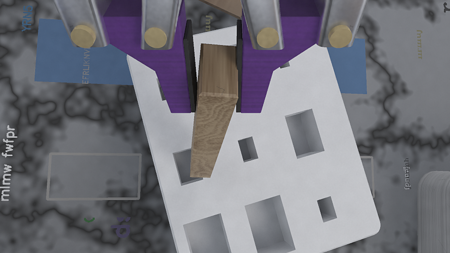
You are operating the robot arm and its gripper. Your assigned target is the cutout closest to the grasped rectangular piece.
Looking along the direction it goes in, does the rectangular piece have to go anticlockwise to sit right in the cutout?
Yes
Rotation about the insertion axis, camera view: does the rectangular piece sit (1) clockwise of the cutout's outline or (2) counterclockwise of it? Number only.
1
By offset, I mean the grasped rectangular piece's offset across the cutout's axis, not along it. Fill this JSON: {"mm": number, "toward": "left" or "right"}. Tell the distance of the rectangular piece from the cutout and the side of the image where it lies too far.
{"mm": 5.6, "toward": "right"}
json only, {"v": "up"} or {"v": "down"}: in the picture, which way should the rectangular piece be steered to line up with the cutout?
{"v": "down"}
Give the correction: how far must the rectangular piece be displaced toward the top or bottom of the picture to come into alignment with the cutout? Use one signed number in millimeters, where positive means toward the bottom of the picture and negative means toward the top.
+2.0 mm
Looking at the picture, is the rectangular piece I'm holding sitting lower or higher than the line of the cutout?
higher
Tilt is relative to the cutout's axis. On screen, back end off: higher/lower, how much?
Higher, 16.5°
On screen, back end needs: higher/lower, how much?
Lower, 16.5°
